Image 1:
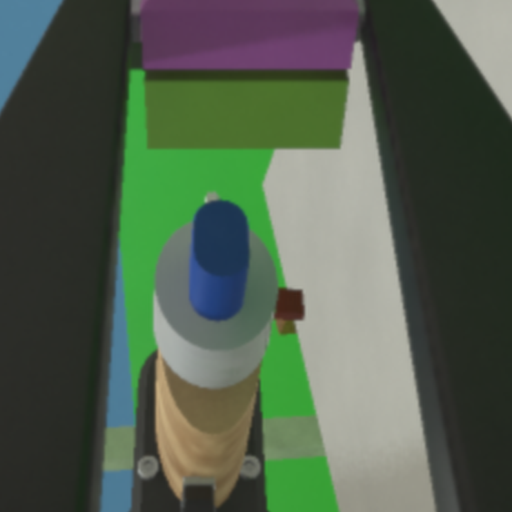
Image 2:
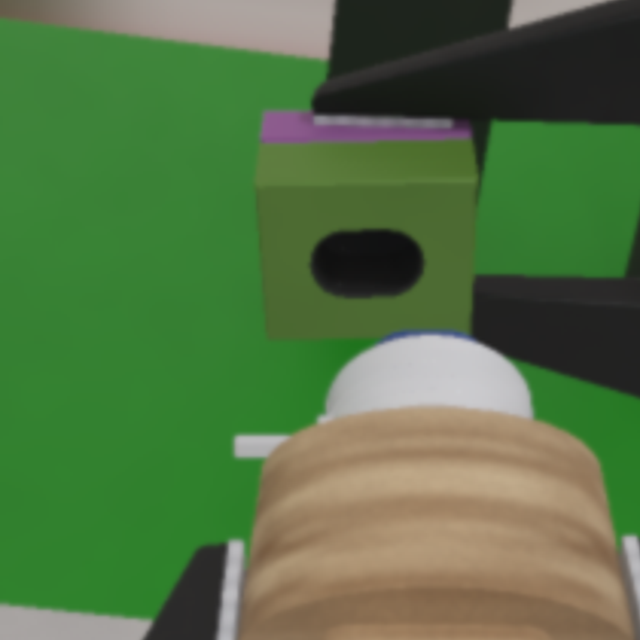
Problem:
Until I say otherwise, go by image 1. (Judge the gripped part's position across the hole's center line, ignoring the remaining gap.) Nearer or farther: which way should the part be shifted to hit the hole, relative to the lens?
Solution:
Farther
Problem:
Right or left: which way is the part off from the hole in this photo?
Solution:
It's off to the left.
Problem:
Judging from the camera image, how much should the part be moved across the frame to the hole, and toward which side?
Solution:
1.8 mm toward the right
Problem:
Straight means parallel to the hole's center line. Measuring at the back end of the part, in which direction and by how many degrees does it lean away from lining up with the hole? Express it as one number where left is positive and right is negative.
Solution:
+3°
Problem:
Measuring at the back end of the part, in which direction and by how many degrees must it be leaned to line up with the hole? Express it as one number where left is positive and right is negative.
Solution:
-3°
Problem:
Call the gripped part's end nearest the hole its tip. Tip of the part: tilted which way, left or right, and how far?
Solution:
3° to the right
